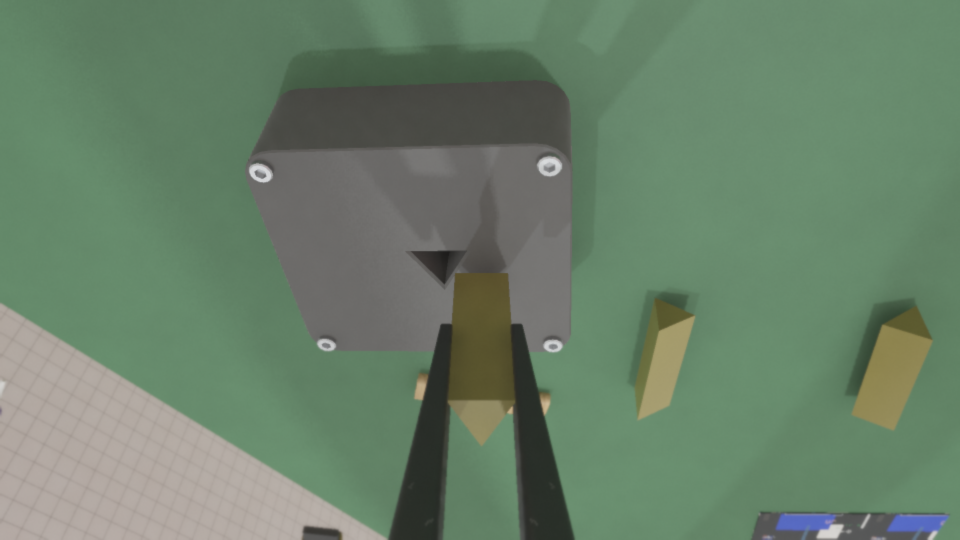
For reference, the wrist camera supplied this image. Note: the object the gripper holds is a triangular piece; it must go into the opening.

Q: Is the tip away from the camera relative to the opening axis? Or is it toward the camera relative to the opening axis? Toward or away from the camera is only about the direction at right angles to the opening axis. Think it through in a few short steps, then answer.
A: Tip at [481, 286], opening at [440, 264]
Gap along the axis ≈ 3.7 mm
Pushed straight in, it lands at [482, 276]
Its miss has a component of 7.1 px away from the camera
Scale that way ≈ 2.44 px/mm
Offset = 7.1 / 2.44 = 2.9 mm
Answer: Away
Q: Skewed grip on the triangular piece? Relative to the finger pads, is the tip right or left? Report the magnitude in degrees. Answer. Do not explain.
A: 0°
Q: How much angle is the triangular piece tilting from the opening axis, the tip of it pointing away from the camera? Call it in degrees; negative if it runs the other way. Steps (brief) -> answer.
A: If it were straight, the triangular piece would be seen about 48° from end-on
It's seen about 31° from end-on
Its rear end leans 48 - 31 = 17° toward the camera, so its tip points away from the camera
Answer: 17
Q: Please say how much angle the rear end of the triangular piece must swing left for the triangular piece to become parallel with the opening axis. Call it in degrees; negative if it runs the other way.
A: 2
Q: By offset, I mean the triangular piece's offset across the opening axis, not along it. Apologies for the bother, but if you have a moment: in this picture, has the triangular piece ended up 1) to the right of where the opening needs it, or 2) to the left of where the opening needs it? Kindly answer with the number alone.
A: 1
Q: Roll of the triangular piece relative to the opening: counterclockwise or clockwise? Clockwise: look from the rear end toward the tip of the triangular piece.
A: Clockwise
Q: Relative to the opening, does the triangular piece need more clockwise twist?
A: No.
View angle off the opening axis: 46°
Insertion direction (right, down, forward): [0.07, -0.71, 0.70]
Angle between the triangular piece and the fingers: 0°
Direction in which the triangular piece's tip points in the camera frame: [0.00, -0.48, 0.87]
